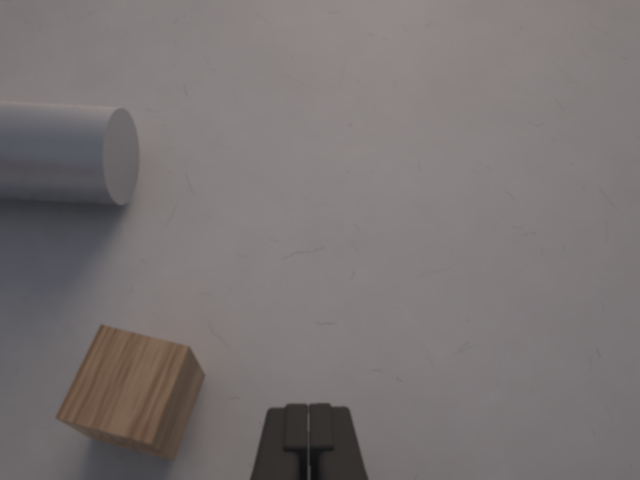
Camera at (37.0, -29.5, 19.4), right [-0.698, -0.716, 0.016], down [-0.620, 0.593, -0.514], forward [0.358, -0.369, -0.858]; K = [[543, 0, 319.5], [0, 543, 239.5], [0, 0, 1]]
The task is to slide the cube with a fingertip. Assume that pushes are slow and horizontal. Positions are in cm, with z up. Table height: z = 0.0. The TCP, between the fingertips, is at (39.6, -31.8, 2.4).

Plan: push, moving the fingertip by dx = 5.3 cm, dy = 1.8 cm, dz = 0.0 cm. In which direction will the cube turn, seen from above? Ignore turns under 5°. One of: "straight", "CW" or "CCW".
CCW

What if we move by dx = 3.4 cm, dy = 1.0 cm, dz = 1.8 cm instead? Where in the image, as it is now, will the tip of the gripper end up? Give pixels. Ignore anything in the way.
(201, 357)
